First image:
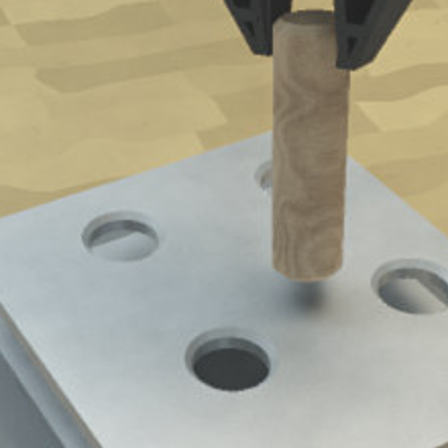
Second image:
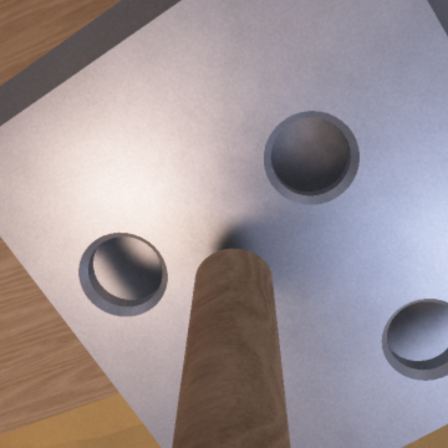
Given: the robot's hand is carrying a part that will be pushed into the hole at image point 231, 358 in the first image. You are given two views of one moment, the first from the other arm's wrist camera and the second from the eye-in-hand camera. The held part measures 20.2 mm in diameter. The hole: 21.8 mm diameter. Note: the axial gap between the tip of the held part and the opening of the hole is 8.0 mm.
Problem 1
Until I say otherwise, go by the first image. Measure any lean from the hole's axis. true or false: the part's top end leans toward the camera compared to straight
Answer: false
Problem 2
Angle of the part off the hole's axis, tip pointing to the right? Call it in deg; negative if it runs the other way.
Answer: 4
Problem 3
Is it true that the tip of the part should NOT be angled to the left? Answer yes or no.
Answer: no
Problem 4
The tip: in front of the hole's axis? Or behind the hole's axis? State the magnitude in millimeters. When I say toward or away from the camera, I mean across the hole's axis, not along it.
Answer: 31.2 mm behind
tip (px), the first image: [306, 269]
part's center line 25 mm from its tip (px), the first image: [308, 187]
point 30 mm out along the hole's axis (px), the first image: [236, 273]
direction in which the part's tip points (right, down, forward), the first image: [0.05, 0.87, 0.49]
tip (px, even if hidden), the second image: [233, 275]
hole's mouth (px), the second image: [311, 158]
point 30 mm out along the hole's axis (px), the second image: [326, 187]
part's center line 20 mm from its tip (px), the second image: [233, 333]
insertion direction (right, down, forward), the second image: [0.03, -0.17, 0.98]
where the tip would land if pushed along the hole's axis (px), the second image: [235, 263]
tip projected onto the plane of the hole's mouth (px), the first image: [304, 290]
